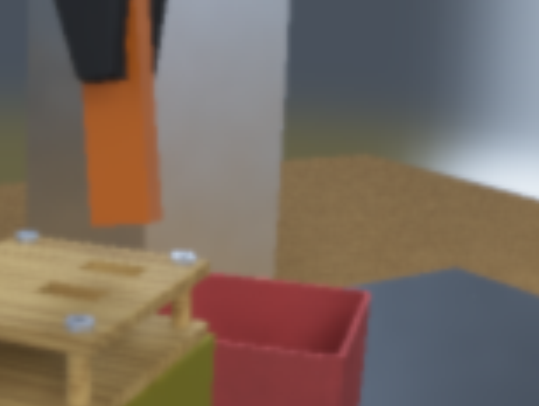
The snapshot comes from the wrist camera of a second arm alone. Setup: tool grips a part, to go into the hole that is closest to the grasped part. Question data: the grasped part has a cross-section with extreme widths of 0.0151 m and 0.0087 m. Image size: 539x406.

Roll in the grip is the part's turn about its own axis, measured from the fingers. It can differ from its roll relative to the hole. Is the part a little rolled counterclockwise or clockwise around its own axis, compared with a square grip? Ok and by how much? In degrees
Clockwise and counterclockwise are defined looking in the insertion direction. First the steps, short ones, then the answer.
Across its bottom, its midline runs from [98, 224] to [156, 222]
Square in the fingers, that would run from [99, 224] to [155, 222]
So it's rolled about 2° counterclockwise
So: 2° counterclockwise
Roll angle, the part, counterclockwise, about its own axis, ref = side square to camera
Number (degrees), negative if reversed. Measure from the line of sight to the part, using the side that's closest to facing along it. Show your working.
Across its bottom, its midline runs from [98, 224] to [156, 222]
Square to the camera, that would run from [96, 225] to [158, 221]
So it's rolled about 23° clockwise
So: -23
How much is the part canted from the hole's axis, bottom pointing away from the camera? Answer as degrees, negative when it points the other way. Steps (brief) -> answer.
If it were straight, the part would be seen about 77° from end-on
It's seen about 87° from end-on
Its tail end leans 87 - 77 = 10° away from the camera, so its bottom points towards the camera
So: -10
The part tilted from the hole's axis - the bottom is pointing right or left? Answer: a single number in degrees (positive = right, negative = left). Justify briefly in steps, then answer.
Bottom at [127, 223]
30 mm back along its center line: [119, 99]
If it were straight, that would be at [130, 99]
The difference has a component of 11.4 px left
At about 4.19 px/mm, that's 11.4 / 4.19 = 2.7 mm
Its tail end leans asin(2.7 / 30) = 5° that way, so its bottom points right
So: 5
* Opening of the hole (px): [113, 268]
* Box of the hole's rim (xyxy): [76, 259, 150, 277]
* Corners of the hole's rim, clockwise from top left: [76, 268], [93, 259], [150, 268], [135, 277]
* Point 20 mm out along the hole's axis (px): [115, 188]
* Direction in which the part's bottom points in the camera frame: [0.07, 0.99, 0.11]
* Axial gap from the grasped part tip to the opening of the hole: 11.8 mm
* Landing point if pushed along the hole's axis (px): [126, 270]
